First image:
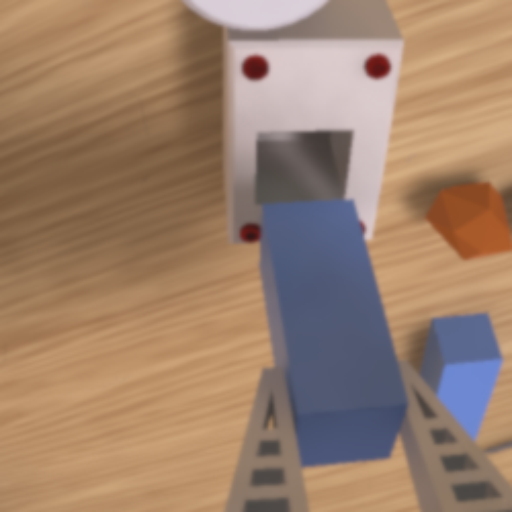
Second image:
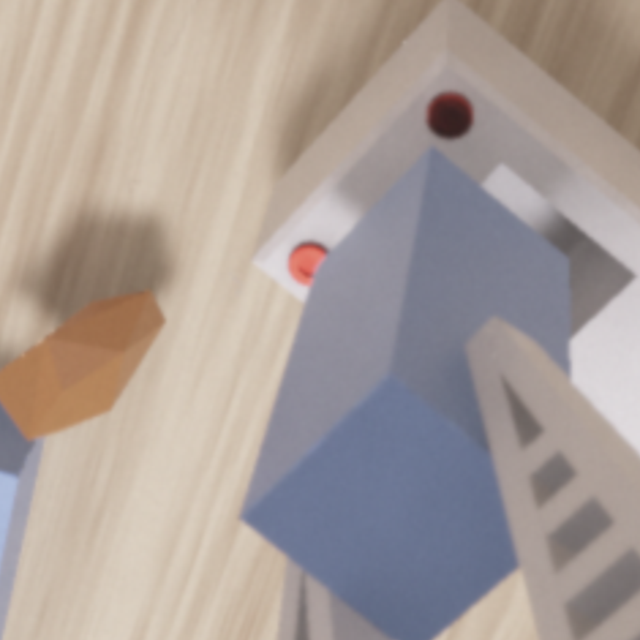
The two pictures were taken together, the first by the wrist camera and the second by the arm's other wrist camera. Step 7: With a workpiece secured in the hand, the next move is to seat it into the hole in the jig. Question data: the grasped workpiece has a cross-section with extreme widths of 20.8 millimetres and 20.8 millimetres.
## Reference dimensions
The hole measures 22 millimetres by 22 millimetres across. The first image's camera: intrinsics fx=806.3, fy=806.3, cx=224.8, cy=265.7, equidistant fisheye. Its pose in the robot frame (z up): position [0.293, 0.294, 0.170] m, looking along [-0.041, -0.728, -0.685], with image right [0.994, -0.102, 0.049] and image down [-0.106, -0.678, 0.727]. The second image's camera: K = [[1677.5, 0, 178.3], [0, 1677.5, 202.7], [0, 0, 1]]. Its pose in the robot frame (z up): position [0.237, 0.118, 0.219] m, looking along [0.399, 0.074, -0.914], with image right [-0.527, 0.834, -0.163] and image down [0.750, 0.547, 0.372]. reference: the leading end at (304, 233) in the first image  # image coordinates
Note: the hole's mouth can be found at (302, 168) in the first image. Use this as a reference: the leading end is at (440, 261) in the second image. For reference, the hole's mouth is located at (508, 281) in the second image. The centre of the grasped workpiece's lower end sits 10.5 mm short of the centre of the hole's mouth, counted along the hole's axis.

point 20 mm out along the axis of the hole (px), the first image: (313, 228)
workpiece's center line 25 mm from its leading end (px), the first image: (322, 317)
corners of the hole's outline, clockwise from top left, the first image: (256, 131), (354, 129), (344, 202), (254, 204)
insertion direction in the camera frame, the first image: [-0.05, -0.73, 0.68]
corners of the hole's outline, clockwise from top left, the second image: (501, 163), (638, 276), (514, 393), (381, 286)
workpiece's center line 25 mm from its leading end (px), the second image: (425, 361)
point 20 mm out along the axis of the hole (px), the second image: (511, 355)
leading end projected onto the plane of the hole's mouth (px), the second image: (442, 227)
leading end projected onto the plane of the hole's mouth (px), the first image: (299, 202)
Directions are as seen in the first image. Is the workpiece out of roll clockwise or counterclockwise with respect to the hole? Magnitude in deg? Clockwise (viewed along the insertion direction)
0°
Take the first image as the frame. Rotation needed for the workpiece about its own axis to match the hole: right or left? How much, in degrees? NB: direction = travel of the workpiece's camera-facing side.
0°
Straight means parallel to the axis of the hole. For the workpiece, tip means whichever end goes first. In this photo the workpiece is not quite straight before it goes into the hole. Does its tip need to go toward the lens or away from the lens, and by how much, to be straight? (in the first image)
Away from the lens, 2°
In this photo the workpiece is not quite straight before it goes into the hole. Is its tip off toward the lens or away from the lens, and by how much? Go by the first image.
Toward the lens, 2°
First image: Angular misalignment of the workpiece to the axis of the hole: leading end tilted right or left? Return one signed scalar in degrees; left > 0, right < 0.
2
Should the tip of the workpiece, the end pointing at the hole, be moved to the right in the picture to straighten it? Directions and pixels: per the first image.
Yes
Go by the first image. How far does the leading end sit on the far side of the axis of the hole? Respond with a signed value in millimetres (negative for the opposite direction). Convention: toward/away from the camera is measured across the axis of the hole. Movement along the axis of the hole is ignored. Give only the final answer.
10.6
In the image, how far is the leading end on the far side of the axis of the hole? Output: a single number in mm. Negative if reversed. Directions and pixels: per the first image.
10.6
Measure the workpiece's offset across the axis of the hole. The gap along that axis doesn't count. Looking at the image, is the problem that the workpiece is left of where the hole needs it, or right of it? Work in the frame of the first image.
It's left of it.
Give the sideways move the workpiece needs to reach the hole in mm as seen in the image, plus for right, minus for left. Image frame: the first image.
+2.2 mm
